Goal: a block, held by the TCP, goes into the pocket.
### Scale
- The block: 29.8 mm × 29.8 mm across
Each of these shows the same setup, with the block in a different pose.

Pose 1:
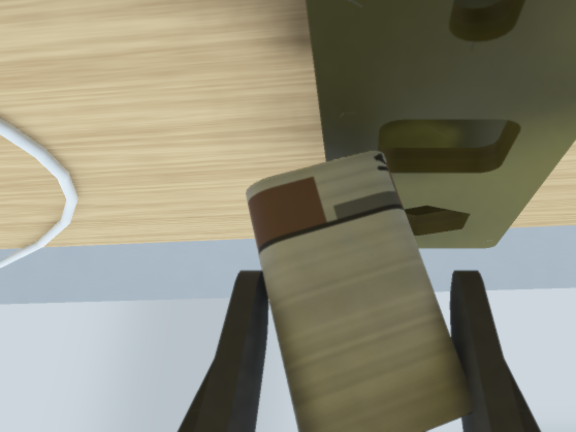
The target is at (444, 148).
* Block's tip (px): (315, 190)
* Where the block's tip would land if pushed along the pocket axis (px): (316, 149)

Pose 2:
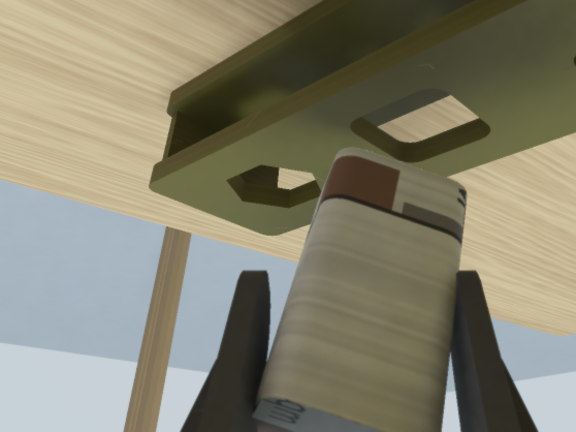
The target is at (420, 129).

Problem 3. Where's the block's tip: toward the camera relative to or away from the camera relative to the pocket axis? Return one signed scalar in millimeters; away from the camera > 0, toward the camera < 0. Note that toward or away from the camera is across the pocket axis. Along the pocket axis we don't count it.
-13
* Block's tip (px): (388, 198)
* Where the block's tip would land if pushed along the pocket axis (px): (385, 104)

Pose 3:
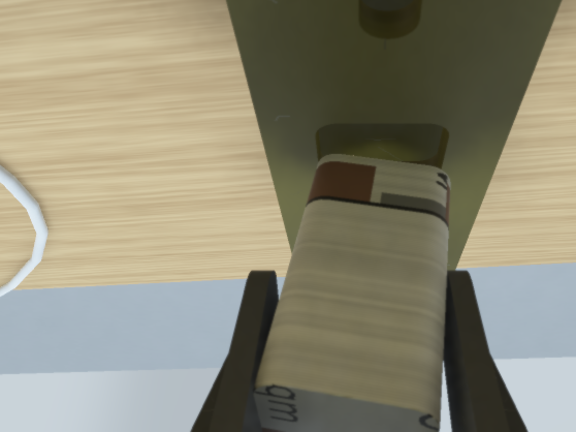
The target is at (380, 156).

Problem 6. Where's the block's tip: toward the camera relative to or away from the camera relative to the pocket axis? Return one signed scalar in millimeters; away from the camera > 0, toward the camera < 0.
2
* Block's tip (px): (381, 203)
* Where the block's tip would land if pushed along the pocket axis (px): (380, 161)

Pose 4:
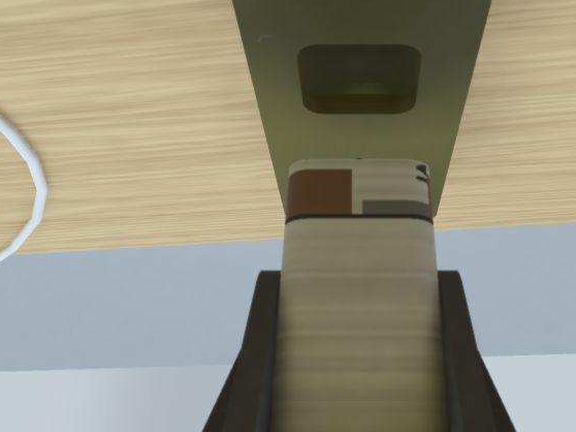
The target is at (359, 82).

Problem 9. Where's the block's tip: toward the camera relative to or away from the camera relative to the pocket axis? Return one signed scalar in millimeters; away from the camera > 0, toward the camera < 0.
0
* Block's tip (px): (359, 190)
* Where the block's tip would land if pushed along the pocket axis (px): (359, 82)
